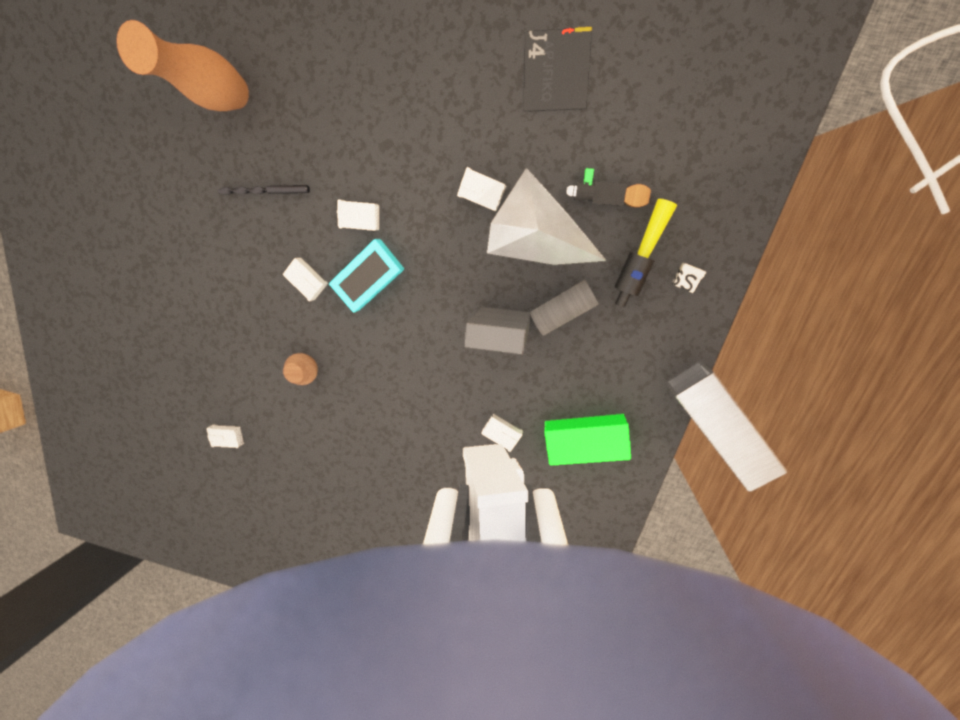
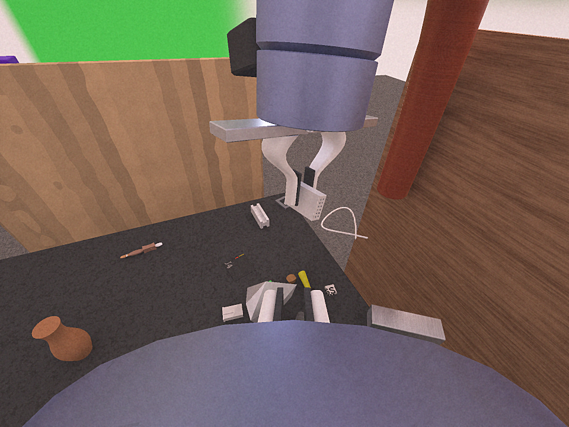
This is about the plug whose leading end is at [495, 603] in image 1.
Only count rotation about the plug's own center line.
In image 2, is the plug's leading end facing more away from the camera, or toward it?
toward
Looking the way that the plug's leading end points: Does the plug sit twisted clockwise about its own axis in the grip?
no
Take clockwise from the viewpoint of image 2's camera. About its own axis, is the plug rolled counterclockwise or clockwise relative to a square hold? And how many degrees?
11.1° clockwise
